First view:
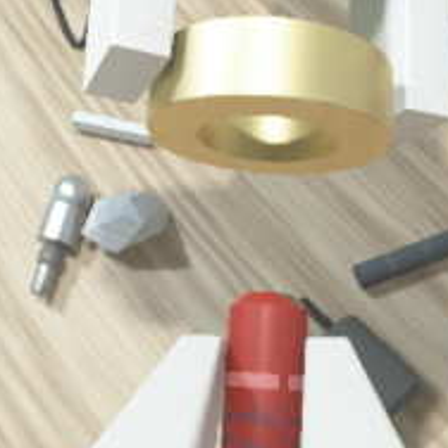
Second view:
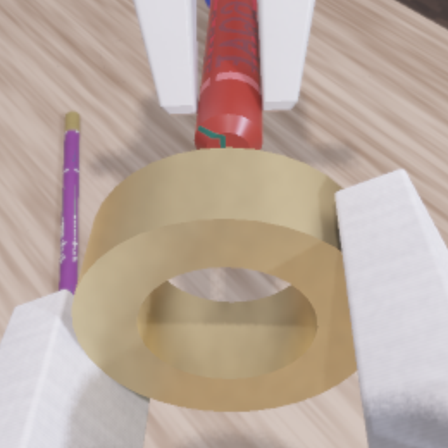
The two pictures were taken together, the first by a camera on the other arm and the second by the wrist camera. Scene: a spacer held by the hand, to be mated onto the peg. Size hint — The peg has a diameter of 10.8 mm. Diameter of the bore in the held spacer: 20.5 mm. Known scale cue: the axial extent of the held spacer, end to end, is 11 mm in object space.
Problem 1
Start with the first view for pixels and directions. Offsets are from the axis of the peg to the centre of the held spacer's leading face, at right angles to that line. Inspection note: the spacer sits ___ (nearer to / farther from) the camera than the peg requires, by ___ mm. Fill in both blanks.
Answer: Nearer to, 2 mm

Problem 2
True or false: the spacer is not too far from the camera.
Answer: True

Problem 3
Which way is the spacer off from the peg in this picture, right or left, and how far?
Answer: Left, 1 mm

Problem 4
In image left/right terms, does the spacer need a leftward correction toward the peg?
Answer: No

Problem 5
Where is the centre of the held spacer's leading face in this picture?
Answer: (268, 141)

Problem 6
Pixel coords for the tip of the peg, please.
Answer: (269, 294)

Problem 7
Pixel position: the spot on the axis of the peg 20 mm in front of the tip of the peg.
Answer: (277, 157)

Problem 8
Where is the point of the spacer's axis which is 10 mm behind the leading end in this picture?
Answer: (272, 76)

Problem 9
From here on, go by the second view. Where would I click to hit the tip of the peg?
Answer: (228, 149)

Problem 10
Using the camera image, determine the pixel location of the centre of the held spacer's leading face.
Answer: (230, 250)

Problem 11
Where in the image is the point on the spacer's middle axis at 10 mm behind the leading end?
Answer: (227, 320)

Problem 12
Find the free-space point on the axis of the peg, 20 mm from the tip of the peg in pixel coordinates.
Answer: (222, 253)

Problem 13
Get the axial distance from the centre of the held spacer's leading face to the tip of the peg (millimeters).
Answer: 22 mm

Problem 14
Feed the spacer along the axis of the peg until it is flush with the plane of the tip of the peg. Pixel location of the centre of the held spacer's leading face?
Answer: (235, 137)

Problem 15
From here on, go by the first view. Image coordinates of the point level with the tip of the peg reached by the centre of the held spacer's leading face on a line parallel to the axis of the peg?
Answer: (259, 292)
